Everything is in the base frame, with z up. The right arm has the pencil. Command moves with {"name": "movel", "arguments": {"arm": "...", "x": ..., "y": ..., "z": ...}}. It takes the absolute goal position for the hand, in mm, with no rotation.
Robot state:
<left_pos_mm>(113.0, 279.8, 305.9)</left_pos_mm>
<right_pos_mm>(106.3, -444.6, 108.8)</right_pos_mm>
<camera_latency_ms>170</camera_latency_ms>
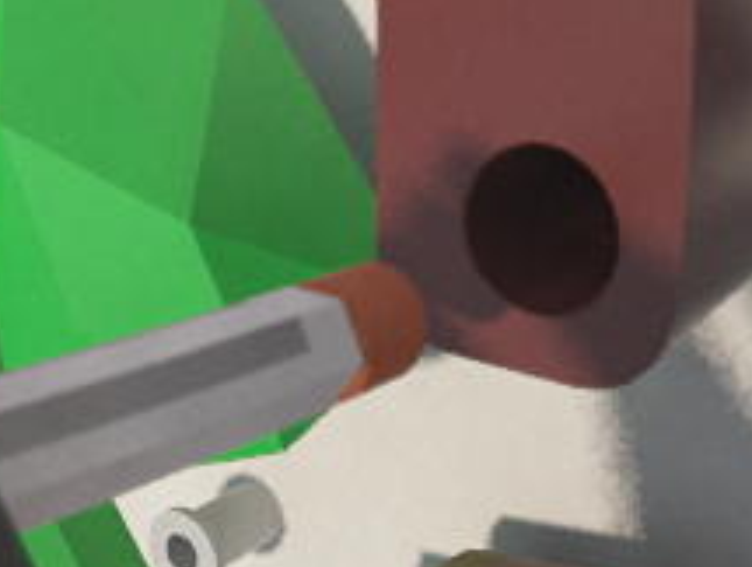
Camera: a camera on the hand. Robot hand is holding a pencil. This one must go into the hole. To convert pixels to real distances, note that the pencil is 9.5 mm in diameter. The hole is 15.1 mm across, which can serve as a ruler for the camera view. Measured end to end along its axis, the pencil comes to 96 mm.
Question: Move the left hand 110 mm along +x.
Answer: {"name": "movel", "arguments": {"arm": "left", "x": 223.0, "y": 279.8, "z": 305.9}}

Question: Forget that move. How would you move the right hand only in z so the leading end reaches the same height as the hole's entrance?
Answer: {"name": "movel", "arguments": {"arm": "right", "x": 106.3, "y": -444.6, "z": 92.1}}
